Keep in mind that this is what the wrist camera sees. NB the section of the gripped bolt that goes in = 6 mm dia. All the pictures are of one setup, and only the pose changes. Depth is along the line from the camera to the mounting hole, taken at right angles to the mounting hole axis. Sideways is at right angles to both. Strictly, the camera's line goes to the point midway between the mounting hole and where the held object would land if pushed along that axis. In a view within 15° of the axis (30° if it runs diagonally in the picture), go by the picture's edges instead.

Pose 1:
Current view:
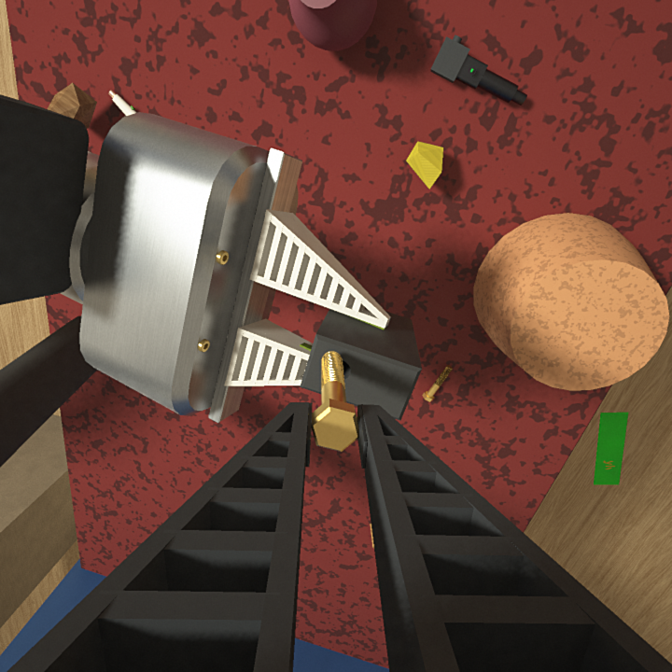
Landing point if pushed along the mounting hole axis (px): (333, 356)
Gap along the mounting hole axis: 3.3 mm

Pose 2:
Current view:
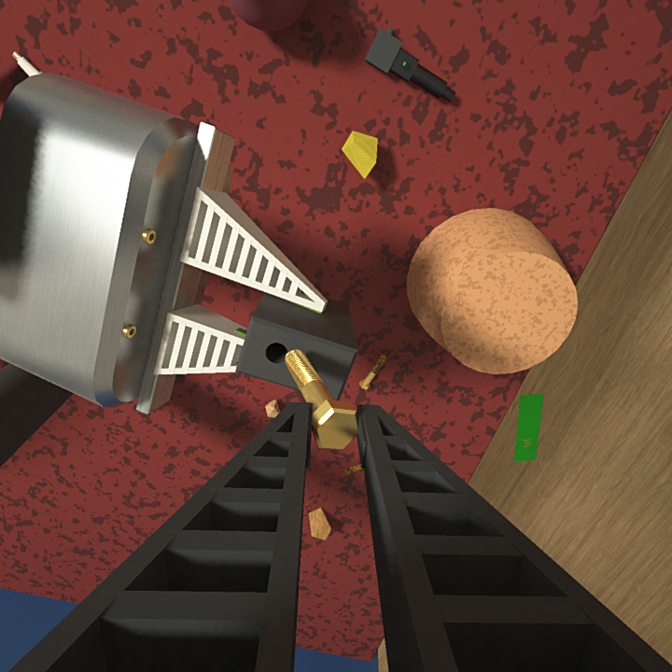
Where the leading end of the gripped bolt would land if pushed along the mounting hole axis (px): (295, 353)
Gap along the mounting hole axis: 4.4 mm

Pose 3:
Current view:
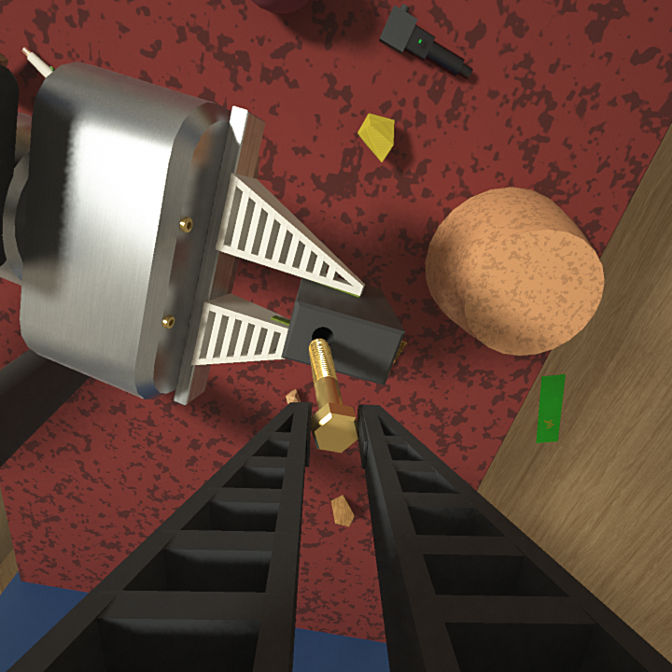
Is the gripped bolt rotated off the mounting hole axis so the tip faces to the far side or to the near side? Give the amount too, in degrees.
6 deg to the near side
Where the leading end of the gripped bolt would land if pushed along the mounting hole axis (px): (319, 343)
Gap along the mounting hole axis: 3.6 mm

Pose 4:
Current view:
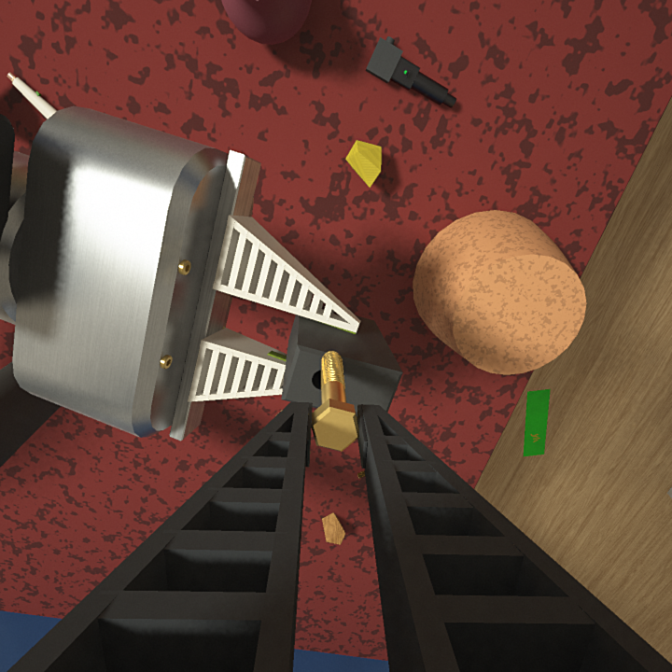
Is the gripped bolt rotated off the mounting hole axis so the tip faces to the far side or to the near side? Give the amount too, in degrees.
0 deg
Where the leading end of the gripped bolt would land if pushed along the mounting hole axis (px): (331, 358)
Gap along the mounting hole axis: 1.0 mm

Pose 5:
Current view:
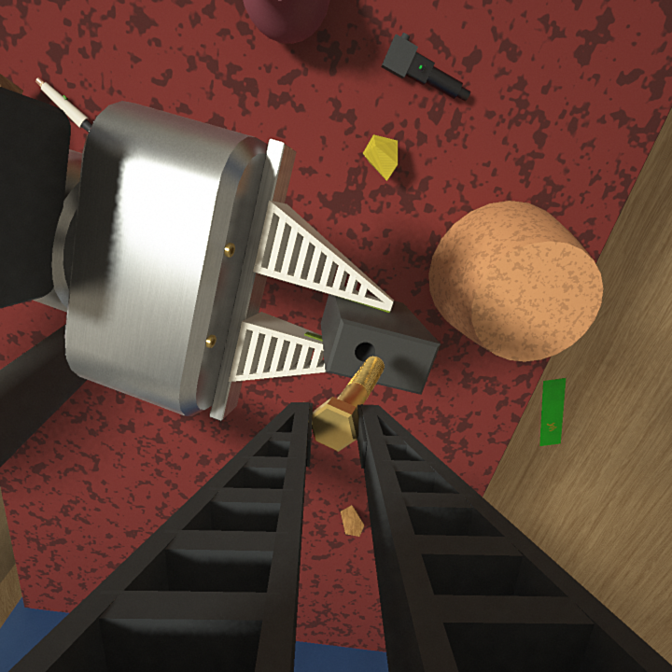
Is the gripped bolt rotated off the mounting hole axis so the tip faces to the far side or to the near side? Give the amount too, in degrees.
10 deg to the far side
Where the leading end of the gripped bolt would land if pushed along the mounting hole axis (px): (369, 351)
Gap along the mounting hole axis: 11.5 mm

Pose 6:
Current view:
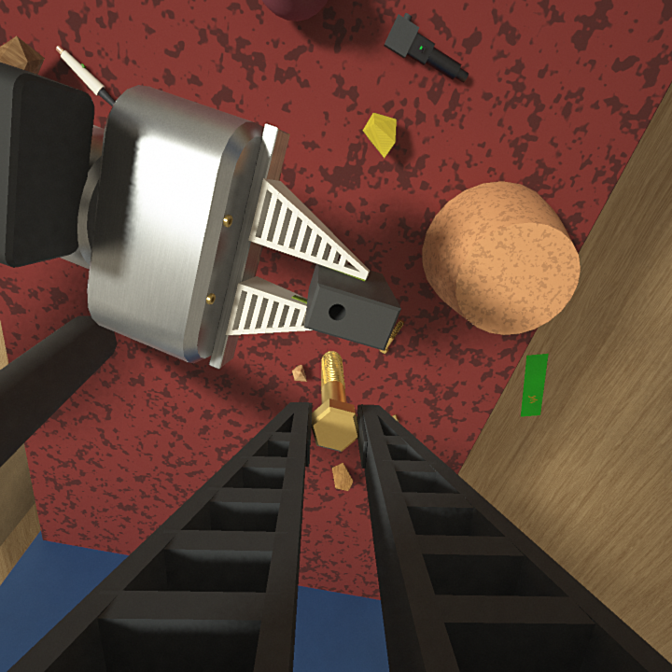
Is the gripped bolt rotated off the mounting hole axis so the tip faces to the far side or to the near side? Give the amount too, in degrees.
4 deg to the far side
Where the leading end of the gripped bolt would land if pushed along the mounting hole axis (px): (329, 316)
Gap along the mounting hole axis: 38.8 mm

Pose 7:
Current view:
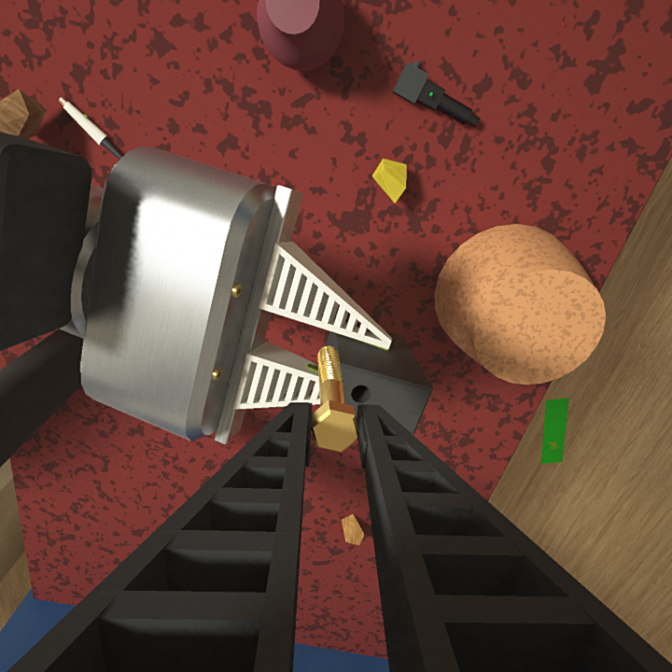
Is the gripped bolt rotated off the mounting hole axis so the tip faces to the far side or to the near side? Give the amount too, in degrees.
3 deg to the near side
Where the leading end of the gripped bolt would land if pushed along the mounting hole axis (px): (327, 341)
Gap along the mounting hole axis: 12.0 mm
